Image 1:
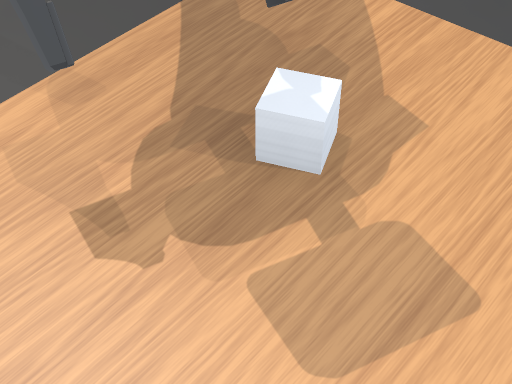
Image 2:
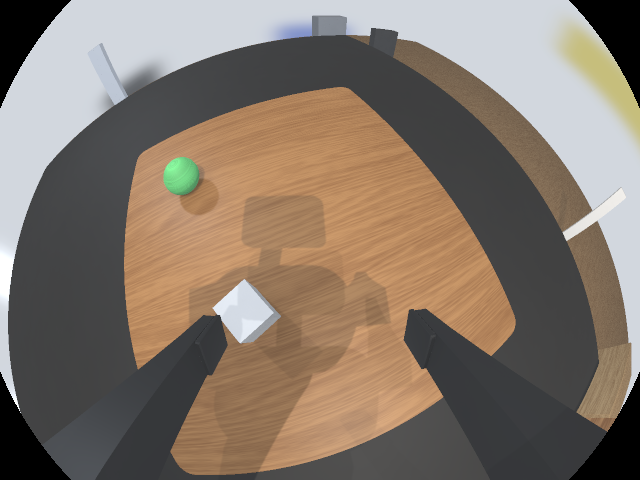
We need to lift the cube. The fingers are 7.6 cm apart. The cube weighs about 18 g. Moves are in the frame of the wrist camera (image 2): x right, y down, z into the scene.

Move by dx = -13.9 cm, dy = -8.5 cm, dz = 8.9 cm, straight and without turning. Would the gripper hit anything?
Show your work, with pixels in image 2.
Path of the gripper's tip: (315, 333) to (172, 189)
Height above the table: 6.0 cm to 1.2 cm
Nothing is in the way.
Answer: No
